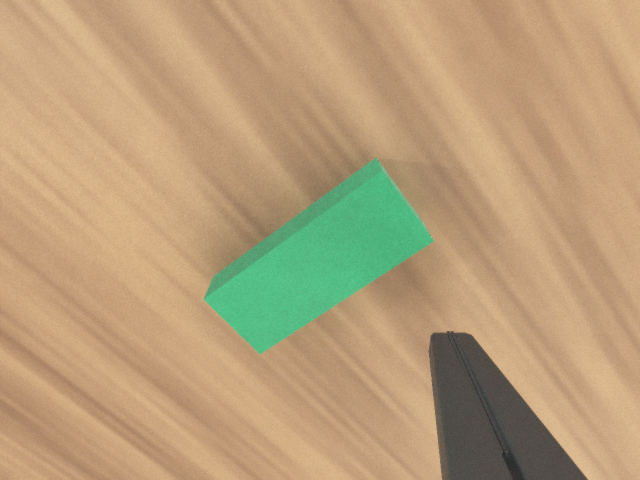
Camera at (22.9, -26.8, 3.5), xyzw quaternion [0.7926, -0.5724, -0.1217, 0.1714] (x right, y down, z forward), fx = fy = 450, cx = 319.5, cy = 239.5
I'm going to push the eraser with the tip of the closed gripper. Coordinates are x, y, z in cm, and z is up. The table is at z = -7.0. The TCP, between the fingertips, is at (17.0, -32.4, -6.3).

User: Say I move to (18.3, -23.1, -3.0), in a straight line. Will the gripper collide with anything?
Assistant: No
